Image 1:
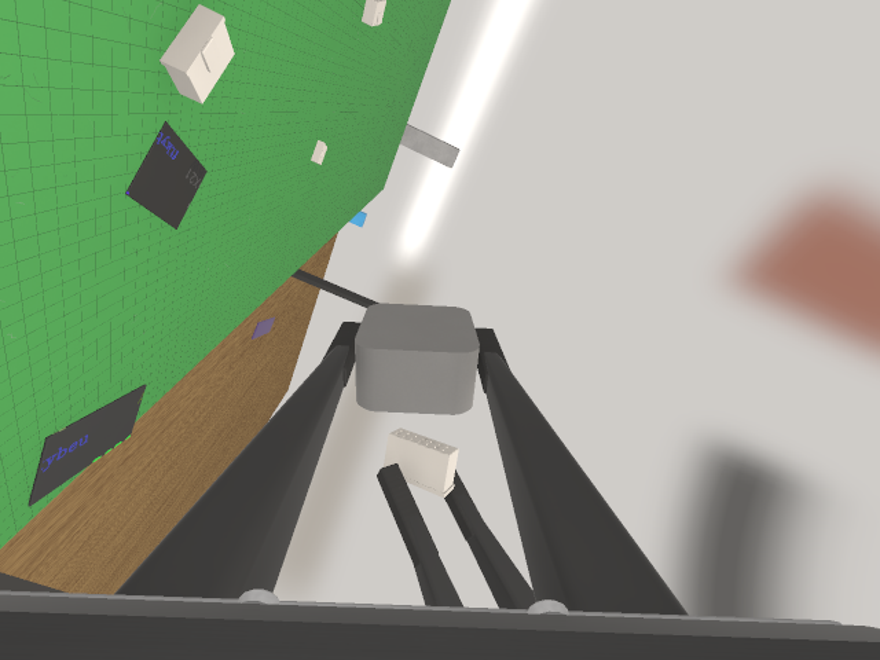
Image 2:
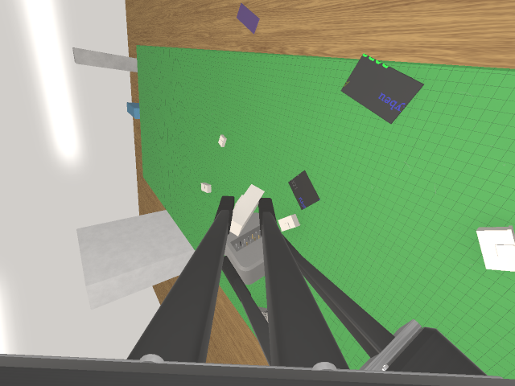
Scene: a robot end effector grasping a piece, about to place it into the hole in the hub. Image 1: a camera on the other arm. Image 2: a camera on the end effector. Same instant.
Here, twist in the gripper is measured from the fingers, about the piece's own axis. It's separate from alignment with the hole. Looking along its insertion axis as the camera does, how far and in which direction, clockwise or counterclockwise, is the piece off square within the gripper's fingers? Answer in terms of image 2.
It's 27° clockwise off square in the fingers.
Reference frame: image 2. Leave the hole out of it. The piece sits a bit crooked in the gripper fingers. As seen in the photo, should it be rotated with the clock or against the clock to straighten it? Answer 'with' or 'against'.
against
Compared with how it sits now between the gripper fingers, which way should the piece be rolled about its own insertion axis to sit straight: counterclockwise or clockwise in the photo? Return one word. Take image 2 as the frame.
counterclockwise
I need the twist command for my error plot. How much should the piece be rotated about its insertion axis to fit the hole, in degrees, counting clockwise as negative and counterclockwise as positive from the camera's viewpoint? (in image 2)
-29°
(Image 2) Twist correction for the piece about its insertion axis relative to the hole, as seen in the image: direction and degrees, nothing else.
clockwise 29°
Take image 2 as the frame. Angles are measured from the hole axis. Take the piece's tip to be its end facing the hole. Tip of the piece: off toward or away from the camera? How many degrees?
Away, 13°
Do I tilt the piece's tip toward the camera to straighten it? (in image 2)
Yes.
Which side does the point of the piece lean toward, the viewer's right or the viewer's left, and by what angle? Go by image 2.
The viewer's left, 13°
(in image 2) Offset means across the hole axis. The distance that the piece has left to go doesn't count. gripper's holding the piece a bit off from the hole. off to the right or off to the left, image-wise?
to the left
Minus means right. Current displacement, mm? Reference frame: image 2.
3.6 mm
